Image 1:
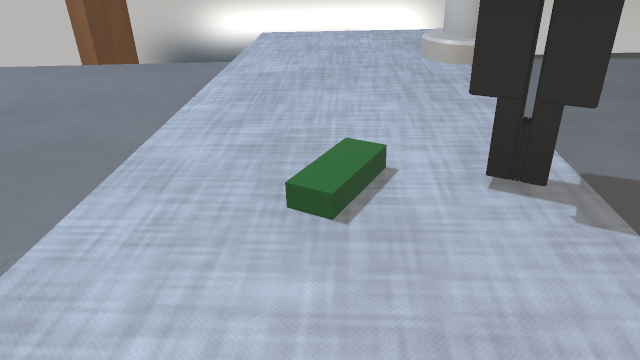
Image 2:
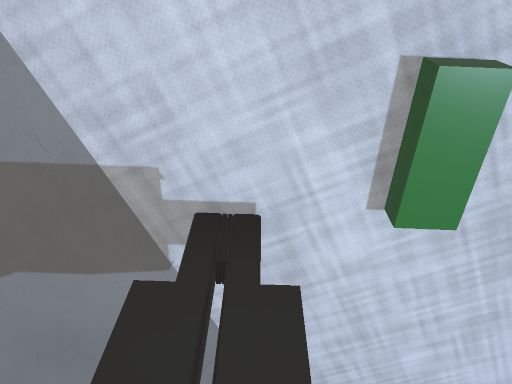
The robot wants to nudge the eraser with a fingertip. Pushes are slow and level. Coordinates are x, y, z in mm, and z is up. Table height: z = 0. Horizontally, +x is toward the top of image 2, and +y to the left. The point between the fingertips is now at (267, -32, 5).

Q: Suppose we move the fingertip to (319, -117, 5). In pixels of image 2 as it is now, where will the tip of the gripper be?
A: (505, 85)

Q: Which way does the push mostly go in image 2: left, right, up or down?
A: right

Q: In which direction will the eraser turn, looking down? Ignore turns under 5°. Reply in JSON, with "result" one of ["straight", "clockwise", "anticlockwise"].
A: {"result": "clockwise"}
